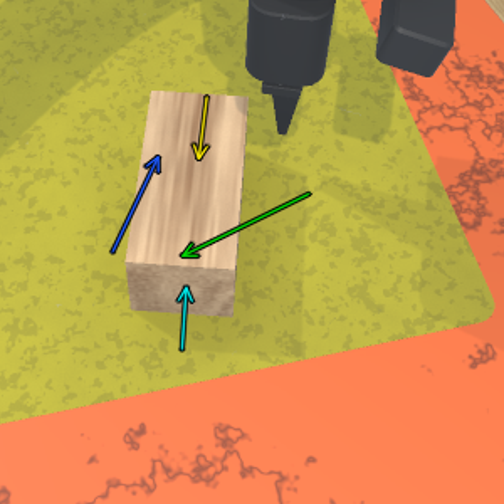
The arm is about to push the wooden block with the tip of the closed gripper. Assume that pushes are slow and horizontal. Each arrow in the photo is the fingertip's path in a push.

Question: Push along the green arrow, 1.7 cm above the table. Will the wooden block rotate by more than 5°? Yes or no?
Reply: Yes
